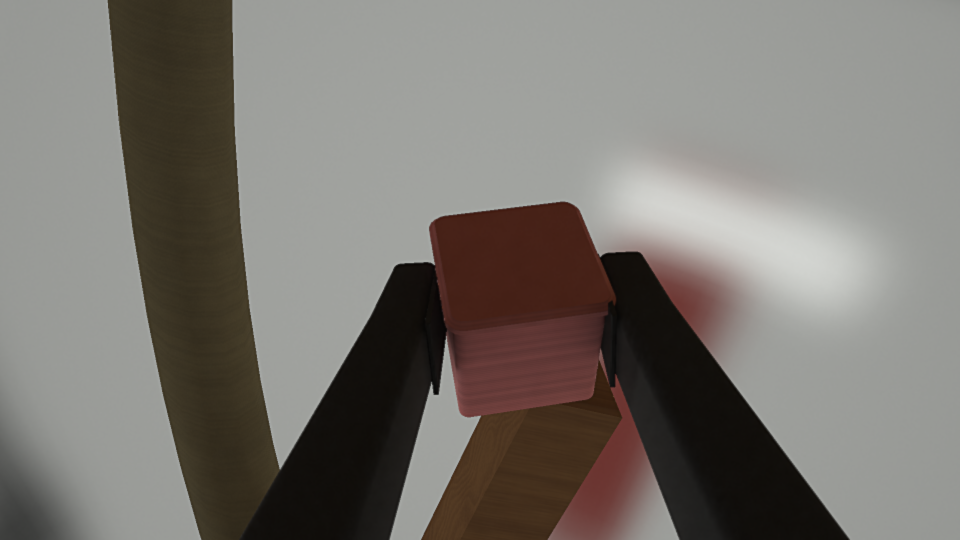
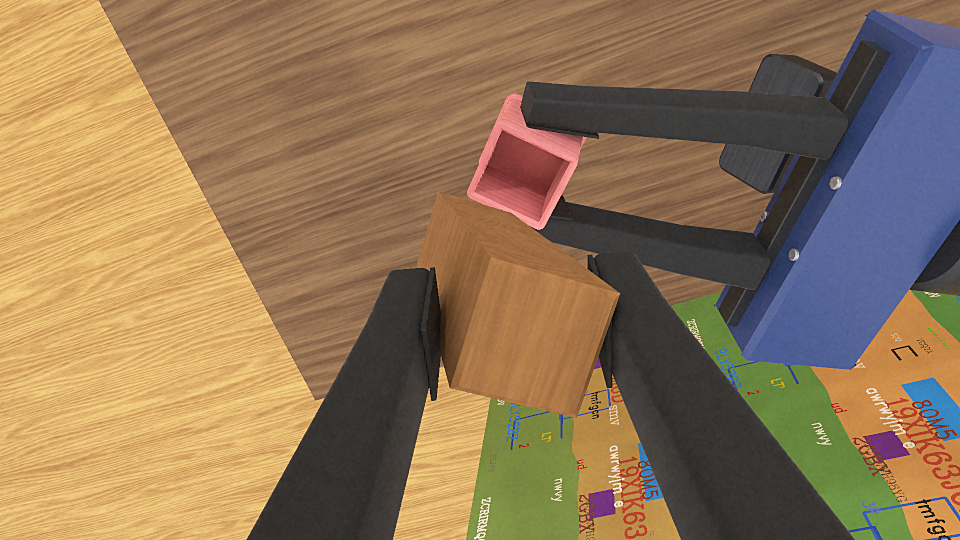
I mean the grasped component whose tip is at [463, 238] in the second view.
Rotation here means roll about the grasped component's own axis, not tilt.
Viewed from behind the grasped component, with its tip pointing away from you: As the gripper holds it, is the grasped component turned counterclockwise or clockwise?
clockwise

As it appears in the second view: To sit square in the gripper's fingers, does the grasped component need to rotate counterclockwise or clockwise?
counterclockwise

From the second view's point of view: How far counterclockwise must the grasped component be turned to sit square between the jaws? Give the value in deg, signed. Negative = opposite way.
+22.3

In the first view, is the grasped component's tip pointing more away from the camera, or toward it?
toward

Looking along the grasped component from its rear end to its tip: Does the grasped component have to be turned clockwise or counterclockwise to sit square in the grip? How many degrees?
counterclockwise, 22.3 degrees

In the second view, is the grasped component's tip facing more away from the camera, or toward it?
away
